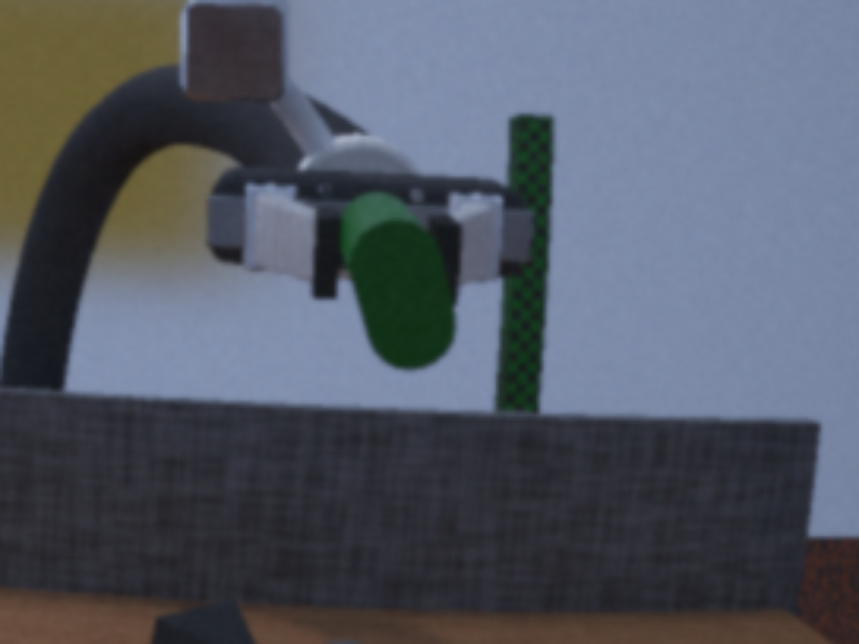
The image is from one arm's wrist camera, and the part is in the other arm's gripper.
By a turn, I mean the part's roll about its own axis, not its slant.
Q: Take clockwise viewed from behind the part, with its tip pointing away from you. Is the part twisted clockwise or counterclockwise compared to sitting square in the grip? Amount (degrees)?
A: 18° clockwise
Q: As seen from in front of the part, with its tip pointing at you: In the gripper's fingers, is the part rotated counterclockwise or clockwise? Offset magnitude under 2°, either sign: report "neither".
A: counterclockwise
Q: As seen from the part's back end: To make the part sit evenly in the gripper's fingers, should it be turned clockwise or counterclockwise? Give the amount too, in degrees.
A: 18° counterclockwise
